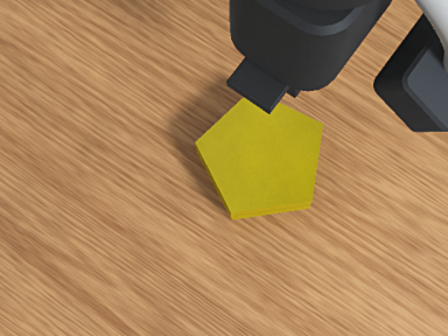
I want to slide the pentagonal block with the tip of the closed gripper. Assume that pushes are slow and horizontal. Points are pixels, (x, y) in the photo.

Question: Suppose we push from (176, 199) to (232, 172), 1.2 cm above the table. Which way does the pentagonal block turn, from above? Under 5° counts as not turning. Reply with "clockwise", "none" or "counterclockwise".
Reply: none
